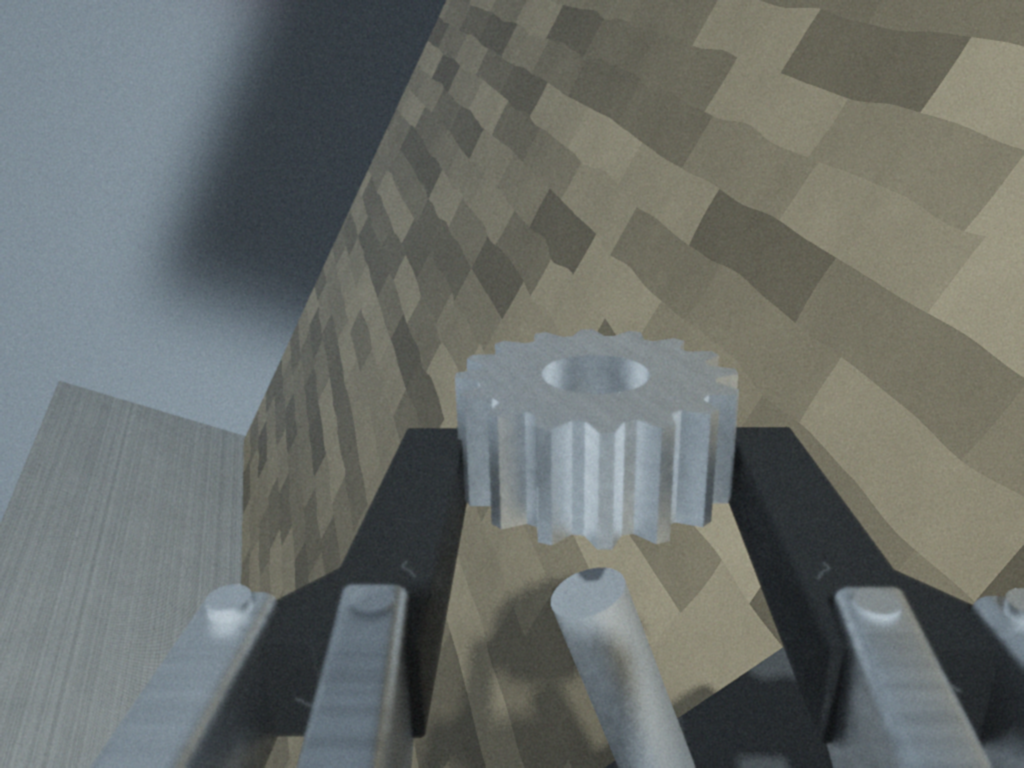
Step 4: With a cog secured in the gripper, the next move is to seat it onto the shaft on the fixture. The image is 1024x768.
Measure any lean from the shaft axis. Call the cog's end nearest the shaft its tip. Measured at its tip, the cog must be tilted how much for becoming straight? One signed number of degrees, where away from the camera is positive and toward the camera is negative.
-2.9°
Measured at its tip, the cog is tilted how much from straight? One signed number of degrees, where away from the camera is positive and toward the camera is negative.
+2.9°
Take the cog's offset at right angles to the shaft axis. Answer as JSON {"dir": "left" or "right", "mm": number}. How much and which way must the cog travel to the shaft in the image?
{"dir": "left", "mm": 7}
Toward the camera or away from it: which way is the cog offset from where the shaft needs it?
Away
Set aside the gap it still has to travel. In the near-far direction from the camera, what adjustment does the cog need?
Move it nearer the camera.
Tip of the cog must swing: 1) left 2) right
2
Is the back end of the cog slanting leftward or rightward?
It slants rightward.
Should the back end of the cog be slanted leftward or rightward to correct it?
It should be slanted leftward.
